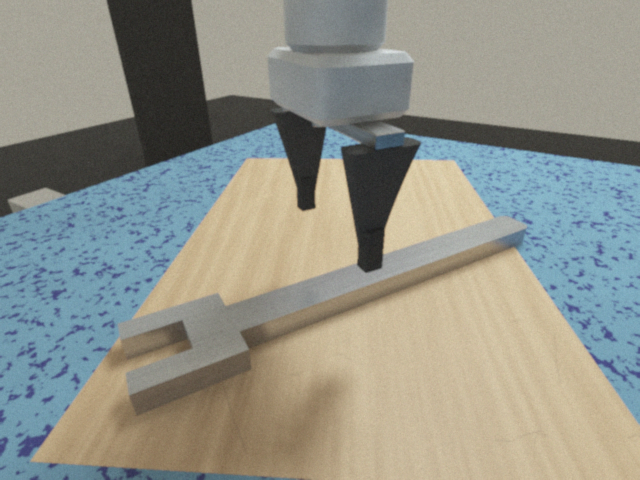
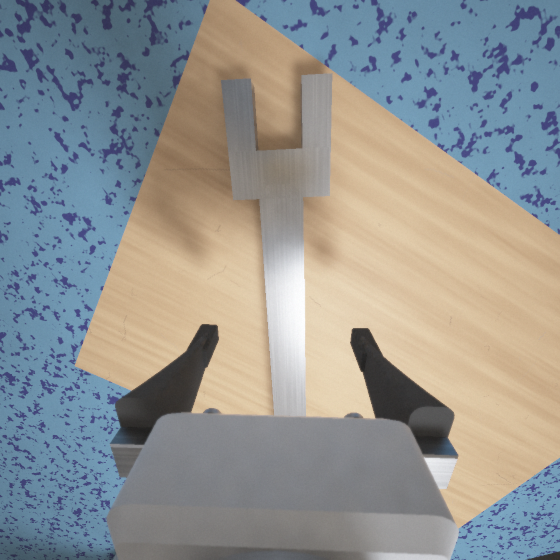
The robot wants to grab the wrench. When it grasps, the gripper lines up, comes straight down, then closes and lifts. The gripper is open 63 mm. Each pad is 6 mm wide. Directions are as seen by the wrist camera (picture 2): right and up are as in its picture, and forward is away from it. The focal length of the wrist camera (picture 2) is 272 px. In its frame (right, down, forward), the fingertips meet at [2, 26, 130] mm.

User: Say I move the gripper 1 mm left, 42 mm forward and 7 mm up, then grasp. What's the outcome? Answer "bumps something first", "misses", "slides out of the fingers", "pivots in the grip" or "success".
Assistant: success

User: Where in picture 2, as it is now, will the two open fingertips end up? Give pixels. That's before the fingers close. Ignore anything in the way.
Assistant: [231, 309] and [331, 311]
